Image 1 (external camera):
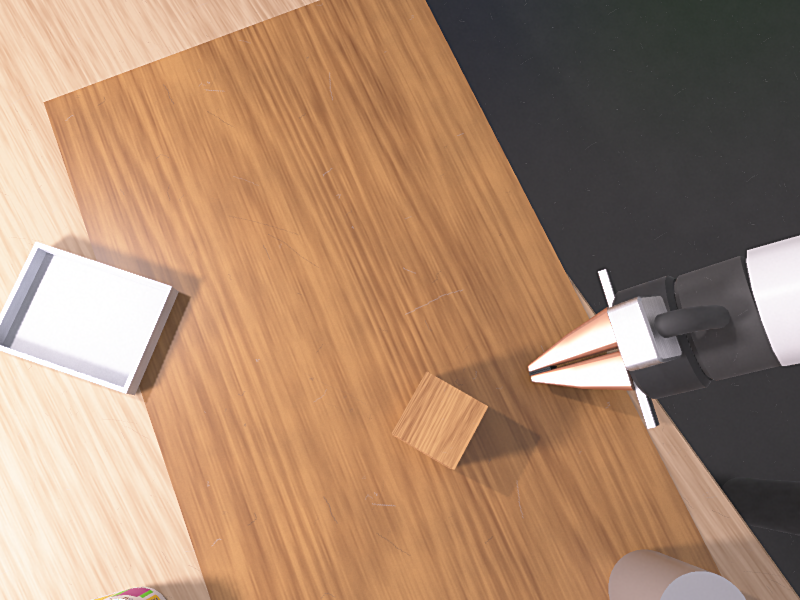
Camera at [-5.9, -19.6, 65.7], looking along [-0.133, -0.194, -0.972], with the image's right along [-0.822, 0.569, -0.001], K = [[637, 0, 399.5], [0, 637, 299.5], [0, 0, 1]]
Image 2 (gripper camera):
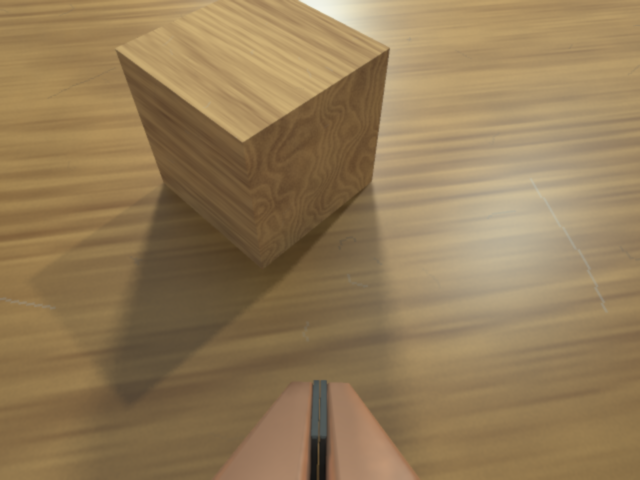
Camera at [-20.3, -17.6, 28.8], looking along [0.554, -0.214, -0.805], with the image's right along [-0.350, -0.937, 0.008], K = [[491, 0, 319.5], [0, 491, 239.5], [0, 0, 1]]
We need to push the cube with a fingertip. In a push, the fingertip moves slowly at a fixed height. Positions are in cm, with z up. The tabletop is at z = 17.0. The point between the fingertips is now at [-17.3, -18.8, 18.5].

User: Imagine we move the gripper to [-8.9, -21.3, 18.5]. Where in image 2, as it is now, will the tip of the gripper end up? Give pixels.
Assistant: [300, 128]

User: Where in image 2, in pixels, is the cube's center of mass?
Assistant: [261, 124]

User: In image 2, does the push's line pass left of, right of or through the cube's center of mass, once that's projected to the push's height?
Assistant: Right of it

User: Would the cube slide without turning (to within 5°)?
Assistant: No.
